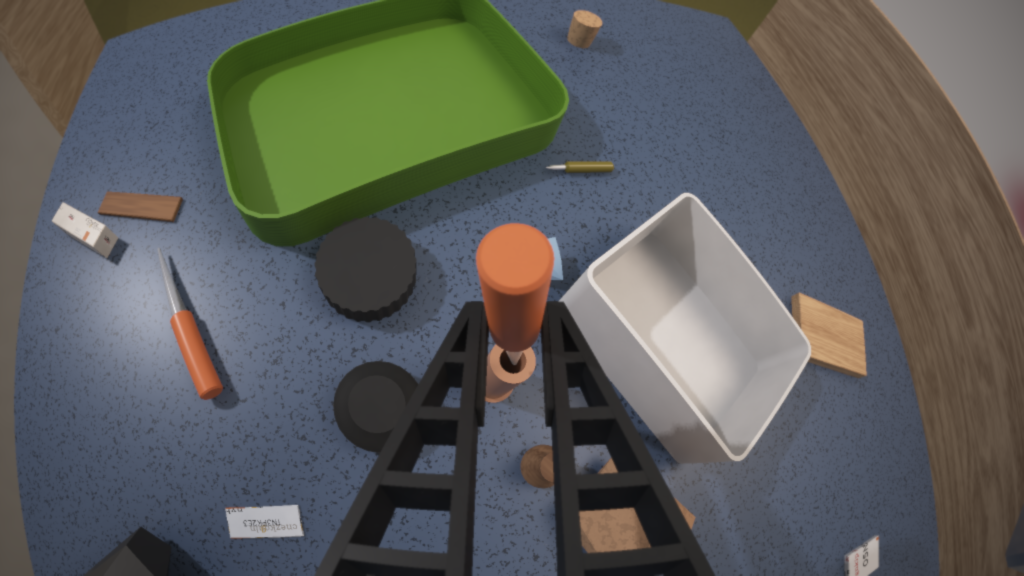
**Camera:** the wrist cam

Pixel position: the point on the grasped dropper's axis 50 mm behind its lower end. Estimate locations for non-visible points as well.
(514, 331)
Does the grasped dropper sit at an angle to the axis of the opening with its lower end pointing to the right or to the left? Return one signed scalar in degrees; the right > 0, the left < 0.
+12.0
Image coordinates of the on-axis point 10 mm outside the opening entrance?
(517, 355)
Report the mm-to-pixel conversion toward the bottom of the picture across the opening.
2.2
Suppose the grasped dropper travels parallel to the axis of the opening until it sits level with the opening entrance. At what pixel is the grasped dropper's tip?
(510, 366)
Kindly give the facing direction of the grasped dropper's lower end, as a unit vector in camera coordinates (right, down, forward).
[0.00, 0.35, 0.94]
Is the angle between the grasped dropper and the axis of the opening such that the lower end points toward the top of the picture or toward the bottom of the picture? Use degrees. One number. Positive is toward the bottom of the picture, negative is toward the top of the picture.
-1.1
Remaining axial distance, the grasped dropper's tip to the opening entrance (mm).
8 mm
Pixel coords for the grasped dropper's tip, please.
(514, 362)
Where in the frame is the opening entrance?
(513, 360)
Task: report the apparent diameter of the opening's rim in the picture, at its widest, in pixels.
27 px
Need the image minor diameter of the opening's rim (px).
26 px
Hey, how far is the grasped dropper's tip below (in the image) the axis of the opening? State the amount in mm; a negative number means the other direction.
+3
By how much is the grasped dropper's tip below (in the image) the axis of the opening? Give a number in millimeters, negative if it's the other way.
+3
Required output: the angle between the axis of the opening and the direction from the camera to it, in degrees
17.1 degrees
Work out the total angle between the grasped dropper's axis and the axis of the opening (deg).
12.1 degrees
